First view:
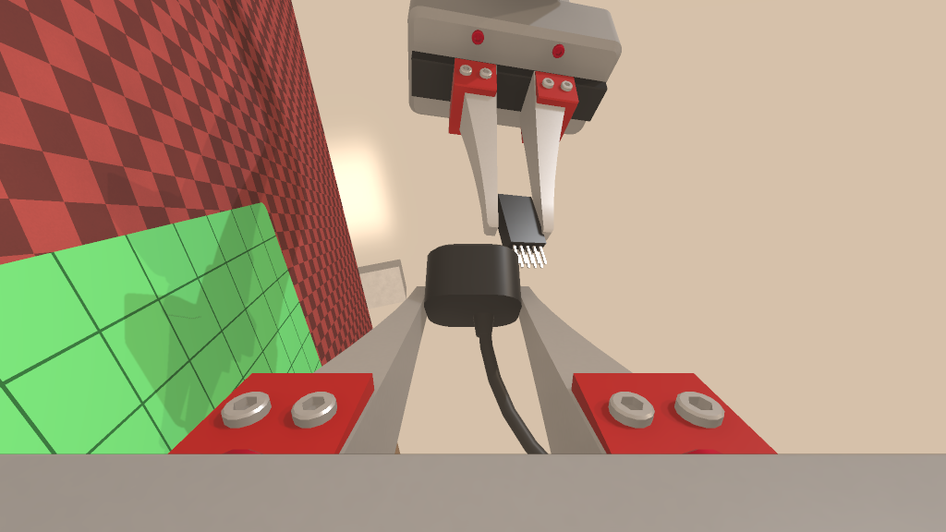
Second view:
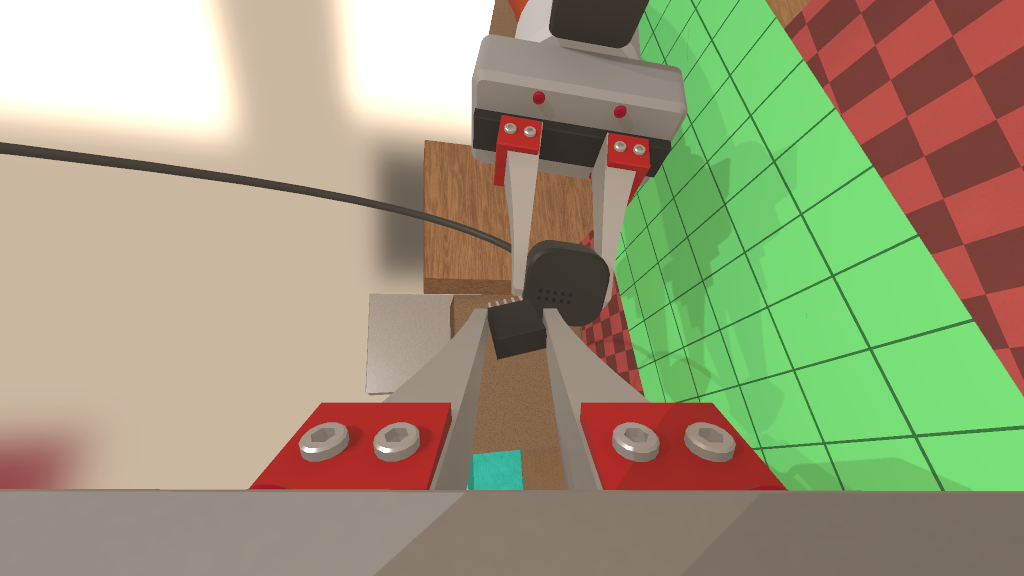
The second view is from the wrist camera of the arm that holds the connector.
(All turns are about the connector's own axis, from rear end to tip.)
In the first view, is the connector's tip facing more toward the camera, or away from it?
toward
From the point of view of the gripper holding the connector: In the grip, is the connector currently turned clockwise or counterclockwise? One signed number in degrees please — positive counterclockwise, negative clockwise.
10
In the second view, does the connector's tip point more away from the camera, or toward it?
away
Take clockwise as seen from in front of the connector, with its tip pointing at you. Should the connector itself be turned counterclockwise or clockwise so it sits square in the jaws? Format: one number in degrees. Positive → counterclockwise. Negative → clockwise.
10
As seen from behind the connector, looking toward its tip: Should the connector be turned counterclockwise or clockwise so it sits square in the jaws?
clockwise
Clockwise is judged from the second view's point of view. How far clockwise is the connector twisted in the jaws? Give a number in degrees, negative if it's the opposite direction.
-10
